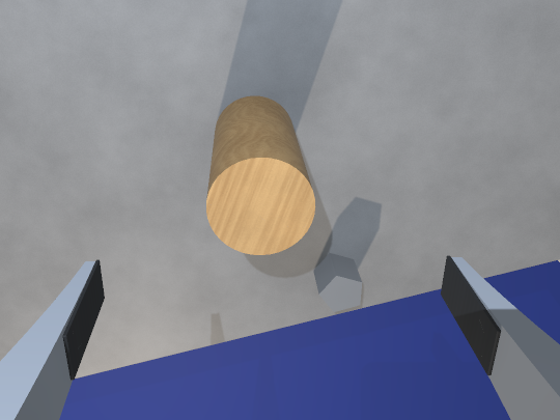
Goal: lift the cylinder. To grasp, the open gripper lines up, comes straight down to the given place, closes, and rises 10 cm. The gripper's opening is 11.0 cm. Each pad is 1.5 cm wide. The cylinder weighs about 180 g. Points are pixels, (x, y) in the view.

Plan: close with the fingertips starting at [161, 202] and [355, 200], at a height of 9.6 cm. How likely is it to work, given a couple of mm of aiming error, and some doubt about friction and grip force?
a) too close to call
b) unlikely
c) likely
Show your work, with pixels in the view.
Way in: clear.
The fingers overlap it by 2.3 cm from their tips.
Width at the pads: 5.6 cm
Once gripped, the pads press on it head-on.
Weight: about 180 g
Center of mass: [256, 165], 0.7 cm horizontally from the middle of where it's gripped
The pads can hold that.
Answer: c
